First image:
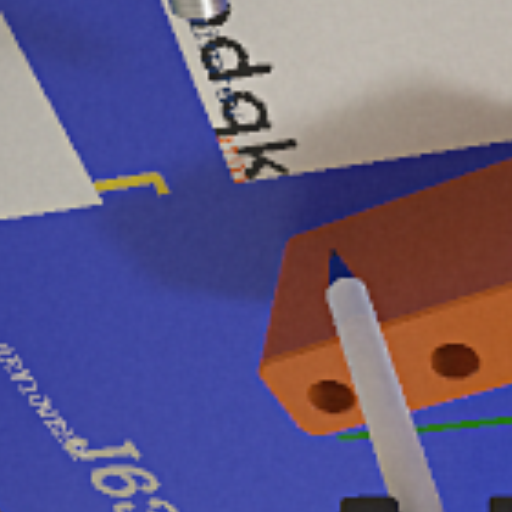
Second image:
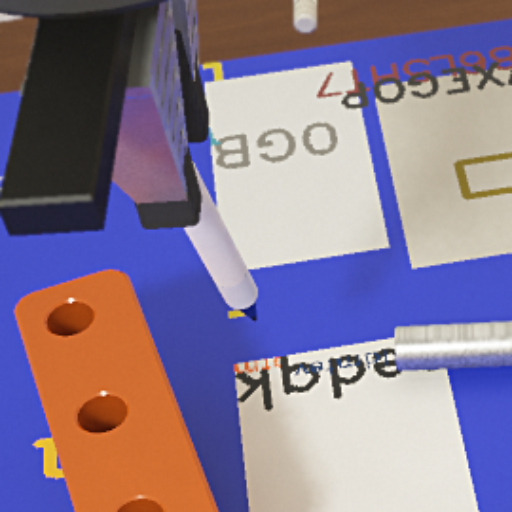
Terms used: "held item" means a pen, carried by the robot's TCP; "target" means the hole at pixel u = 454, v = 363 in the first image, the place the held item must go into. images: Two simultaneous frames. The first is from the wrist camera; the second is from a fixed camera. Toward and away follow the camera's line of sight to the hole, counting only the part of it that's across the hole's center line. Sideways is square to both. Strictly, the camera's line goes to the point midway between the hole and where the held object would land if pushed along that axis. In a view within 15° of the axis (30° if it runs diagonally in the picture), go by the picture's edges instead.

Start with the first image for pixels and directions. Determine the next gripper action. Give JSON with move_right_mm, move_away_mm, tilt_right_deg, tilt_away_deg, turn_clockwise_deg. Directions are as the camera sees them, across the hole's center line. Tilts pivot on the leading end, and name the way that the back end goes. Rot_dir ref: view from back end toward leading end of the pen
{"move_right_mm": 27.4, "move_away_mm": 28.8, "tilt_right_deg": -18, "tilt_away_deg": 0, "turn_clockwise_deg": 0}
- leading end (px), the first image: [332, 250]
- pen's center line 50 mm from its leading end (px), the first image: [394, 439]
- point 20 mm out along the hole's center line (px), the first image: [452, 429]
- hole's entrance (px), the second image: [101, 412]
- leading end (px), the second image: [255, 319]
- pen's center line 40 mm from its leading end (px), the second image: [208, 232]
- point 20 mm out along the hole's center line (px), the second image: [76, 350]
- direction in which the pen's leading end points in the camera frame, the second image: [0.07, 0.32, 0.94]
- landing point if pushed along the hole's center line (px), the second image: [256, 326]
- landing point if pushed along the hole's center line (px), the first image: [333, 243]
